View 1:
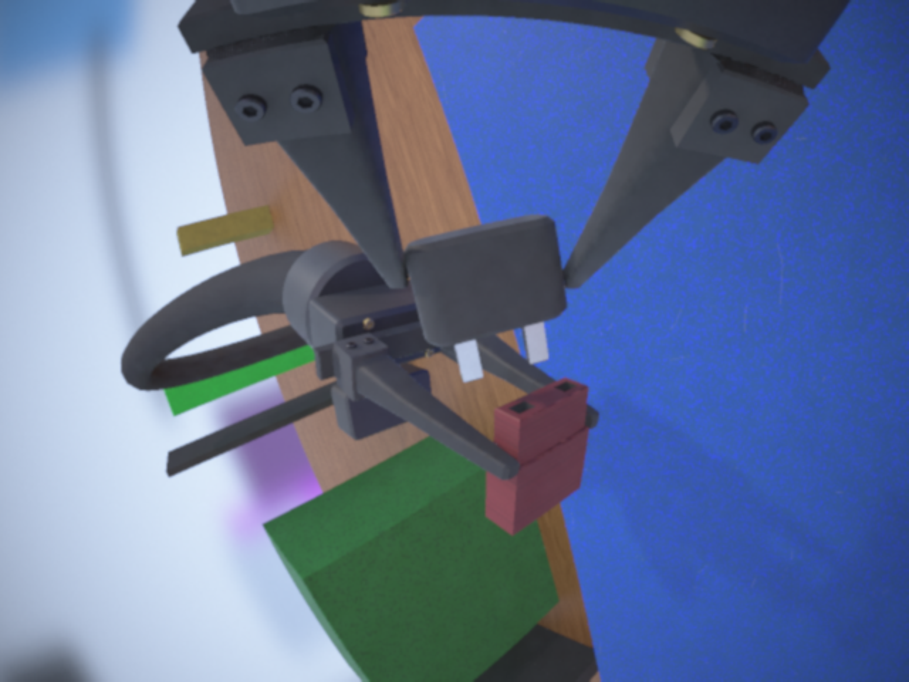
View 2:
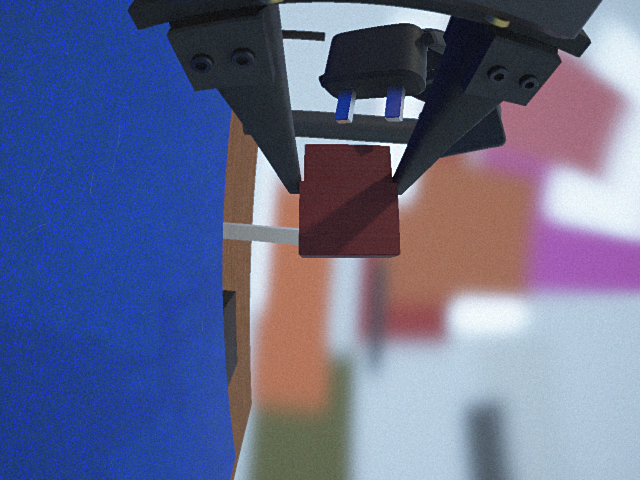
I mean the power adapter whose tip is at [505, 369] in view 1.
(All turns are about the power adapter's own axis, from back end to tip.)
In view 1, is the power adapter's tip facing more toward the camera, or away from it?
Away
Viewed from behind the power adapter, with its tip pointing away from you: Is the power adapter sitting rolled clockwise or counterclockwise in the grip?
Counterclockwise
